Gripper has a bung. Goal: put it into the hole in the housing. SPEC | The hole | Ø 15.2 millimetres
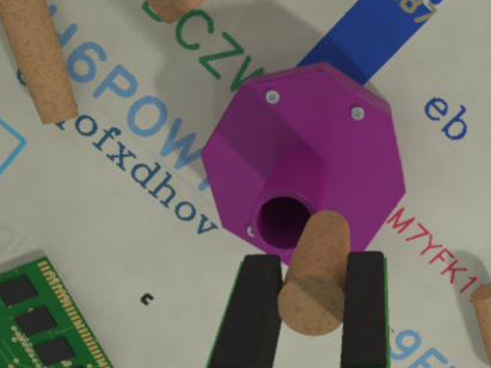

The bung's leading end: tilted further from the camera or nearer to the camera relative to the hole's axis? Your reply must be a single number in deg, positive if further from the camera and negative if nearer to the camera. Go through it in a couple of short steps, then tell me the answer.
Leading end at (327, 230)
30 mm back along its center line: (316, 284)
If it were straight, that would be at (318, 277)
The difference has a component of 7.4 px further from the camera
At about 4.02 px/mm, that's 7.4 / 4.02 = 1.8 mm
Its rear end leans asin(1.8 / 30) = 3° that way, so its leading end points nearer to the camera
Answer: -3

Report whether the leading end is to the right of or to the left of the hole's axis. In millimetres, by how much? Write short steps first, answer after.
Leading end at (327, 230), hole at (284, 223)
Gap along the axis ≈ 1.9 mm
Pushed straight in, it lands at (328, 228)
Its miss has a component of 43.2 px to the right
Scale that way ≈ 3.74 px/mm
Offset = 43.2 / 3.74 = 11.6 mm
Answer: 11.6 mm right

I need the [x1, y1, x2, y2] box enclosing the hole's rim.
[256, 196, 312, 249]

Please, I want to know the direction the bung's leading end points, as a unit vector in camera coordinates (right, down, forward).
[0.01, -0.41, 0.91]

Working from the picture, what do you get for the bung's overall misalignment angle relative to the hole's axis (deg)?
4
